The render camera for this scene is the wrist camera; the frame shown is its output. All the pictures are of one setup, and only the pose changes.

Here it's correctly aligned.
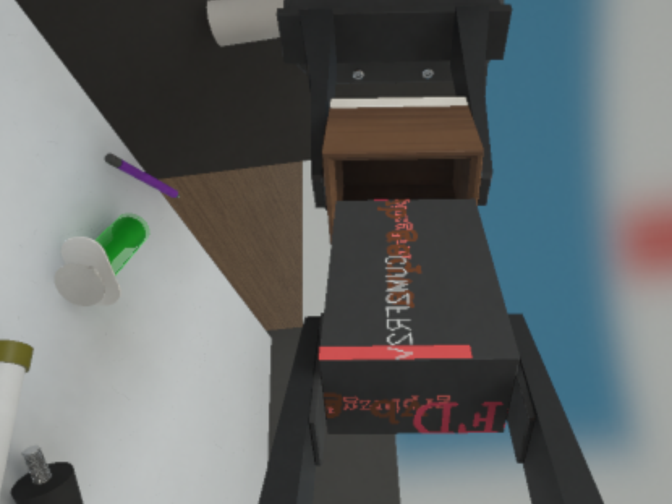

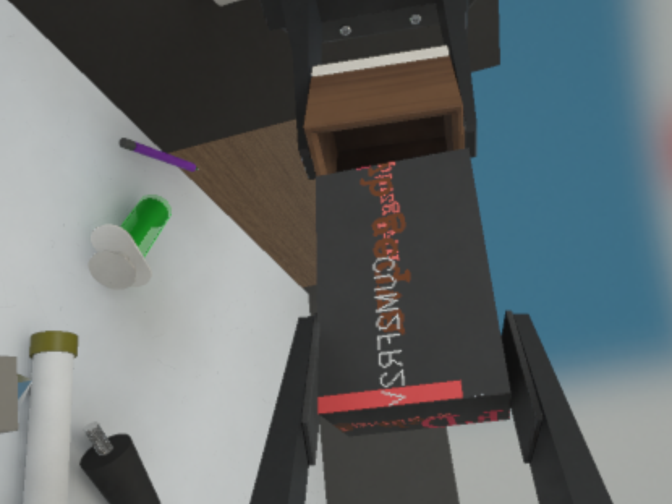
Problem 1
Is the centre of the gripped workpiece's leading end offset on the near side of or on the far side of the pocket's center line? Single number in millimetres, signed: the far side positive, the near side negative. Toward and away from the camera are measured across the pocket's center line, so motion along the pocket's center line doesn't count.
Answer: -13
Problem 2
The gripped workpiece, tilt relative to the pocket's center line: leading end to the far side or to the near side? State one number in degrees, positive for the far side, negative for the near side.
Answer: -18
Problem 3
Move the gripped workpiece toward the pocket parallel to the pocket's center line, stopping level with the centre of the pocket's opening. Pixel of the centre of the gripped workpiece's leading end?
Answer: (393, 129)

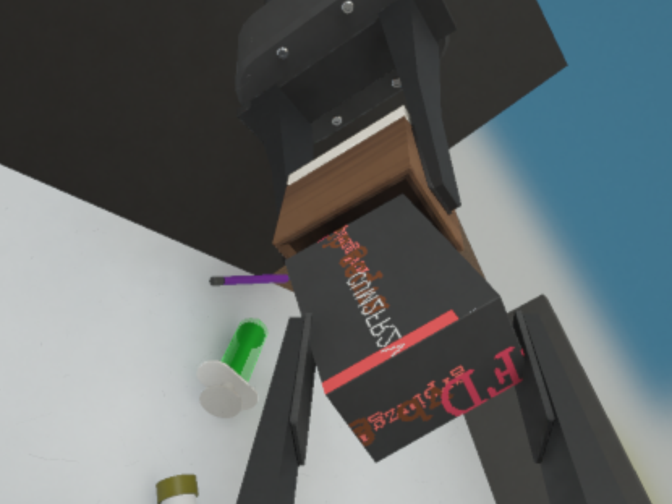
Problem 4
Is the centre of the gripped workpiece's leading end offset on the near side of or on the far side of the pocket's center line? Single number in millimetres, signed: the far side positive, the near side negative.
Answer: -1
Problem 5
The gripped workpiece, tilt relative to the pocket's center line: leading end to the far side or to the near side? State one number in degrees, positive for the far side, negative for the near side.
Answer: 11
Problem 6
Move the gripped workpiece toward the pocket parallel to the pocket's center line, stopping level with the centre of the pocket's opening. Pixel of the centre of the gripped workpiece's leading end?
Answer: (361, 245)

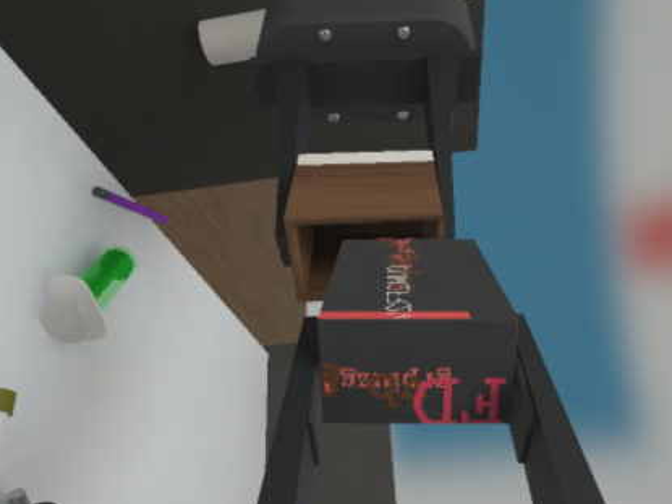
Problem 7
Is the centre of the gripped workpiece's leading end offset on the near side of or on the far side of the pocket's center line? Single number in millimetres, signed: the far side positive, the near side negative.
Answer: -2
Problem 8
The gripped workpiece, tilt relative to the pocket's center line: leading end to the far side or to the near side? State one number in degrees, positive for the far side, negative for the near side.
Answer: 19
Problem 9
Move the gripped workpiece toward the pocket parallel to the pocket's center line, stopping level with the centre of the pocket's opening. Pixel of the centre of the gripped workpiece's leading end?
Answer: (406, 255)

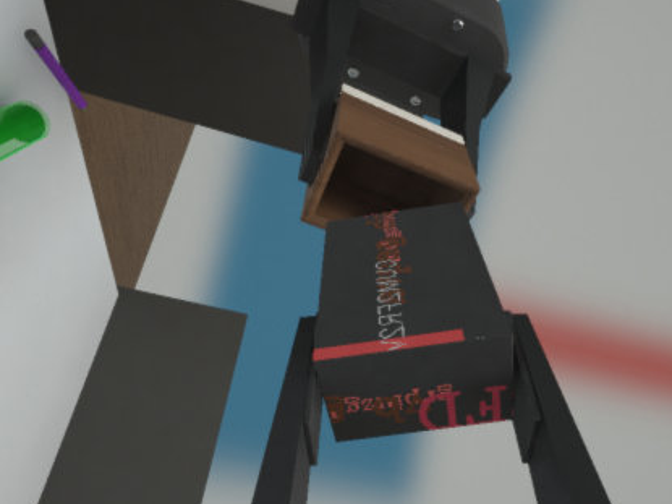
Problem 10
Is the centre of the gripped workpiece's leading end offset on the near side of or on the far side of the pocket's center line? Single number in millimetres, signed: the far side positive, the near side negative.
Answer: 3
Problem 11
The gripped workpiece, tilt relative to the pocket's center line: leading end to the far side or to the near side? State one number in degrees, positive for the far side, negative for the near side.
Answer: 4
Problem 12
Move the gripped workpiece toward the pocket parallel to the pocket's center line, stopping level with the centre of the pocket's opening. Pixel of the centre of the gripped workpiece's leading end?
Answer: (395, 214)

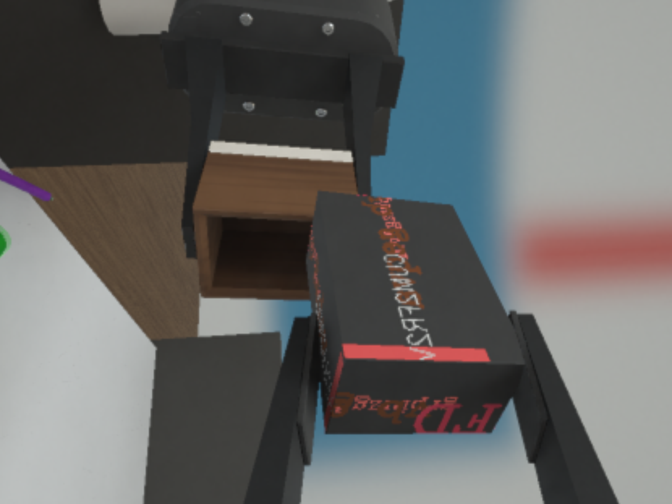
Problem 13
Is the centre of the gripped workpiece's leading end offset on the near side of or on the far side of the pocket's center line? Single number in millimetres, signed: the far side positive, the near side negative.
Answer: -13
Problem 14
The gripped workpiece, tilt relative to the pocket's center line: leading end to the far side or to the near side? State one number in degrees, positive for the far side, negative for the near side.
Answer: -1
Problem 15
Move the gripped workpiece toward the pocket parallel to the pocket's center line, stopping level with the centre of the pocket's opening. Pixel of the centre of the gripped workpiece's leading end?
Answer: (375, 218)

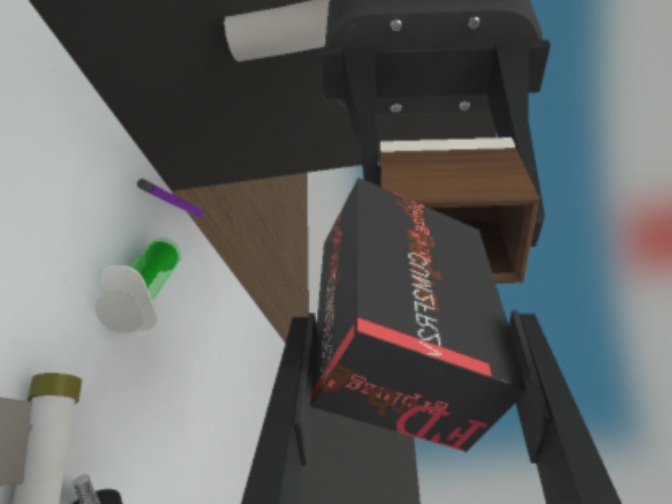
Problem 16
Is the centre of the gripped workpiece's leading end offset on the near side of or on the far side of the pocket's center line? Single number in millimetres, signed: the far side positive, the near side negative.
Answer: -17
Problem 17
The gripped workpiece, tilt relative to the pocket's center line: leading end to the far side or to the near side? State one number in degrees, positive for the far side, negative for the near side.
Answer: 0
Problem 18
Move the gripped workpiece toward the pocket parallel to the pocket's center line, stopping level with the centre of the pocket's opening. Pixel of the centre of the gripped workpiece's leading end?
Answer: (399, 210)
